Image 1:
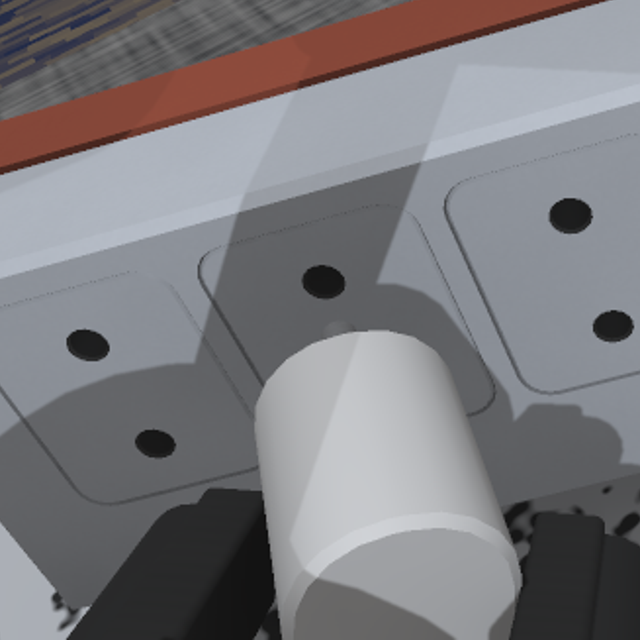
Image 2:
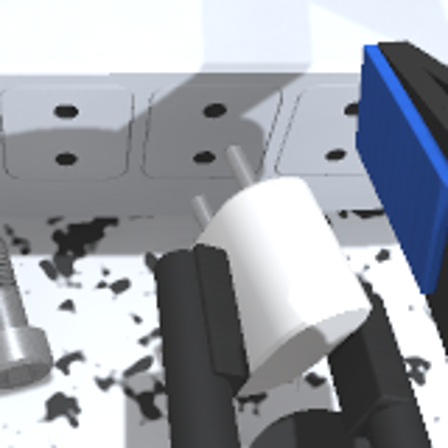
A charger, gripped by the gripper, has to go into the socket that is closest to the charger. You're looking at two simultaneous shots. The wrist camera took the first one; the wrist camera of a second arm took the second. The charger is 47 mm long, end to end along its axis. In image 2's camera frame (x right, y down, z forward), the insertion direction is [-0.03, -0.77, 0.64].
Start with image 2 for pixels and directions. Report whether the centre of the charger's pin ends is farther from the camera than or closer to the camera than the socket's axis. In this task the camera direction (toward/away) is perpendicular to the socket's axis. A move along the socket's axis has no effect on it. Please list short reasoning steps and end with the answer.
Image 2: tip at (213, 174), socket at (209, 135)
Image 1: tip at (344, 395), socket at (352, 335)
Let g be the gap along the axis, d the offset away from image 2's camera, and s the offset to the right in image 2
s ≈ -0.2 mm
In image 2 it looks 9.1 mm out along the axis: 0.82 g + 0.57 d = 9.1
In image 1 it looks 0.6 mm across the axis (right is positive): 0.68 d + 0.73 s = 0.6
Solving: g = 10.3 mm, d = 1.1 mm
=> farther
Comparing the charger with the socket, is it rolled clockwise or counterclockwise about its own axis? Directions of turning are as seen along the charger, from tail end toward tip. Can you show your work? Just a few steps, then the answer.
Across its tip, its midline runs from (206, 175) to (221, 174)
Matched to the socket, that would run from (205, 177) to (221, 172)
So it's rolled about 18° clockwise
=> clockwise
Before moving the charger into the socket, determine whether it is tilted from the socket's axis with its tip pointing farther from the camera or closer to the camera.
closer
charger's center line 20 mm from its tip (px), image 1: (369, 498)
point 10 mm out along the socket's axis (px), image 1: (341, 387)
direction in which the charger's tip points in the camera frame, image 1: [-0.32, -0.44, 0.84]
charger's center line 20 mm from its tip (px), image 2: (248, 247)
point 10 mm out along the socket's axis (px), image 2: (213, 170)
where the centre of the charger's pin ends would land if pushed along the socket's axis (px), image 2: (209, 137)
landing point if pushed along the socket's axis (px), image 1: (355, 341)
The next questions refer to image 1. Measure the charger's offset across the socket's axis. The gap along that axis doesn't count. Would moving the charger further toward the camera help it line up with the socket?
Yes
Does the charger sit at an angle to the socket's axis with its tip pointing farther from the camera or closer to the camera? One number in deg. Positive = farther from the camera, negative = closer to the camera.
9
